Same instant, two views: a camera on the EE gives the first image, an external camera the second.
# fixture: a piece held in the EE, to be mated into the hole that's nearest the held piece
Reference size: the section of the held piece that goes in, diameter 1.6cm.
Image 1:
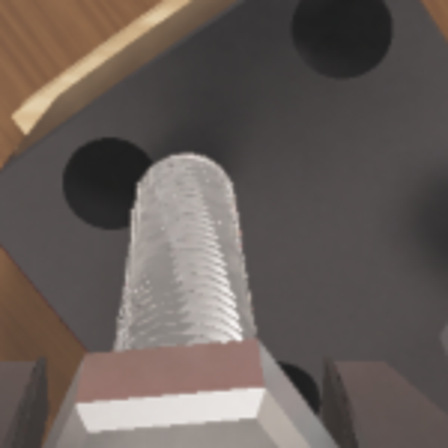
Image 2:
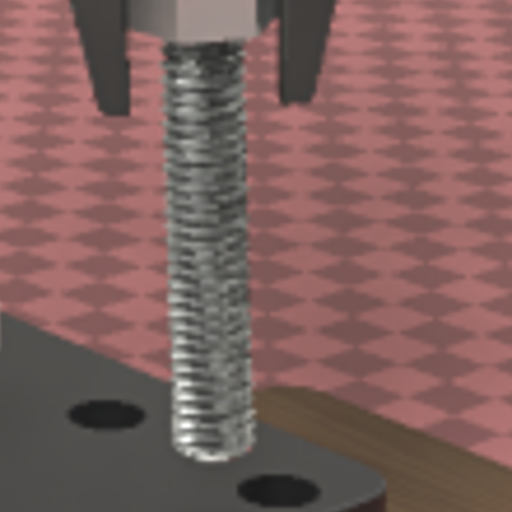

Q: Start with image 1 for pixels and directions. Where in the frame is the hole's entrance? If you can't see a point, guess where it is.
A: [110, 184]
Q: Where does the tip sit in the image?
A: [185, 199]
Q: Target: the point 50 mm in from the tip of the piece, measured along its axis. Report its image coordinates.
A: [185, 322]
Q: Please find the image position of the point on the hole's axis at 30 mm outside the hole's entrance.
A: [86, 244]
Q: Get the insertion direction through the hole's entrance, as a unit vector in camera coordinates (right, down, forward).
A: [0.05, -0.47, 0.88]
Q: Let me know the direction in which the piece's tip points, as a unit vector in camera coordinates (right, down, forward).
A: [0.00, -0.46, 0.89]
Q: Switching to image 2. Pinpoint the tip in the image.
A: [213, 446]
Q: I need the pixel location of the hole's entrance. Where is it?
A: [278, 491]
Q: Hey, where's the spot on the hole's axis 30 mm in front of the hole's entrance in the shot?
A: [284, 347]
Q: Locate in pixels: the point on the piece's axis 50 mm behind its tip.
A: [206, 200]
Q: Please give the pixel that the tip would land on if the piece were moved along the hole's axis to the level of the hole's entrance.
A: [212, 494]
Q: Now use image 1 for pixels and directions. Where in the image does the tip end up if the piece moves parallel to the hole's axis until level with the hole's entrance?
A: [188, 181]
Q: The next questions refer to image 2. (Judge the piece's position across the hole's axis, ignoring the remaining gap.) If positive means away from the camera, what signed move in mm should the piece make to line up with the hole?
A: +3 mm
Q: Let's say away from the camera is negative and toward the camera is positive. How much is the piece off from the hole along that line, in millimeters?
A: +3 mm
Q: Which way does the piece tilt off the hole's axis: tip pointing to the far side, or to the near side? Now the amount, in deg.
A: Far side, 1°
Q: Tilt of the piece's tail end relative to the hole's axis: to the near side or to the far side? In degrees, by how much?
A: Near side, 1°
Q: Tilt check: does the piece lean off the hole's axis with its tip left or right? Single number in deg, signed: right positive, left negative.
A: 3
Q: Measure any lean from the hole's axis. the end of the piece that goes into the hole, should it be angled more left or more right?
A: left
